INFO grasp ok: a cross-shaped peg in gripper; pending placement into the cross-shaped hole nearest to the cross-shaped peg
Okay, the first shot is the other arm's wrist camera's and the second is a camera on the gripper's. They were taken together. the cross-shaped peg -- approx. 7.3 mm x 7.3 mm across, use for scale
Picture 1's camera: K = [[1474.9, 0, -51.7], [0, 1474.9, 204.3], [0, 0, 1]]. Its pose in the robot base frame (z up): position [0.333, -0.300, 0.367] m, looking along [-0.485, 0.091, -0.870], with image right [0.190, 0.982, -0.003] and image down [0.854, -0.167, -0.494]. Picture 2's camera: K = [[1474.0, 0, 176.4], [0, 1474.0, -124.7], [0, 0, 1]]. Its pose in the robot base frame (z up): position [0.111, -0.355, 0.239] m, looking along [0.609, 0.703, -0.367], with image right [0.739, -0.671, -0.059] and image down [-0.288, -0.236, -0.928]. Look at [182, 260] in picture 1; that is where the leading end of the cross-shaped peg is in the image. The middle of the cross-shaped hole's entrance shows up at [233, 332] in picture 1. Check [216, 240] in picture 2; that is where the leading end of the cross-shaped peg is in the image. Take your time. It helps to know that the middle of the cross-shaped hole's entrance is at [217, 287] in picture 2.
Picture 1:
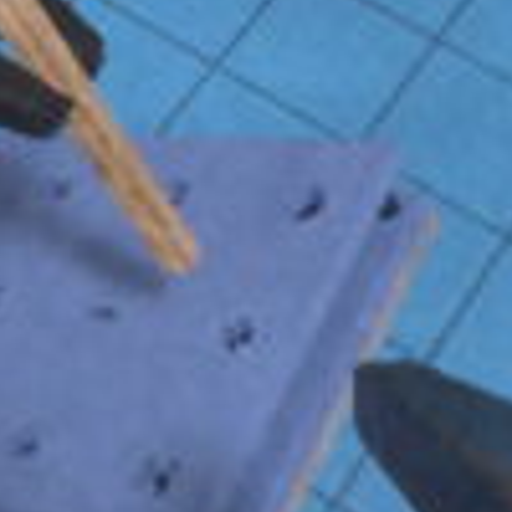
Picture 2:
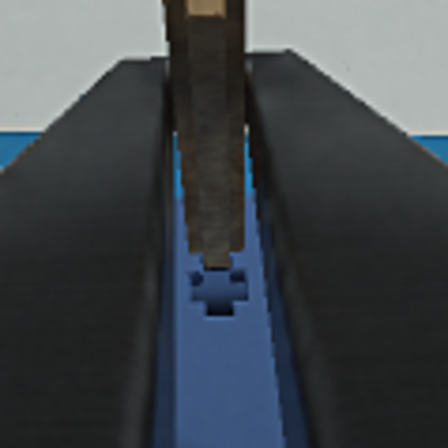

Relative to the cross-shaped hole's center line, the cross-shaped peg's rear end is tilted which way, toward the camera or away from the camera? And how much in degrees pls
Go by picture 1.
toward, 1 degree
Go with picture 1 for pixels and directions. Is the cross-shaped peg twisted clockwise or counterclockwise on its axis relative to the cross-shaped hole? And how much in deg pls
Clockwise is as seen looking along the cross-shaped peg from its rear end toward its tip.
0 degrees
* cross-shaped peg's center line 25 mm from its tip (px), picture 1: [121, 169]
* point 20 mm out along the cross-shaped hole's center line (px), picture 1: [187, 266]
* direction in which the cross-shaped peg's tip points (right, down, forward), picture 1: [0.52, 0.66, 0.55]
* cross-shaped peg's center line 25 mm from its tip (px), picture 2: [212, 172]
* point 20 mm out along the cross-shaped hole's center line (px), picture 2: [214, 245]
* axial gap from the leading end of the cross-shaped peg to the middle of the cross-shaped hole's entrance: 22.0 mm
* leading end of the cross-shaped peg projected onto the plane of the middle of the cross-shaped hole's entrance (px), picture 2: [218, 287]
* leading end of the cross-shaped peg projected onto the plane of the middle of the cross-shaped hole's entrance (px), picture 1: [232, 333]
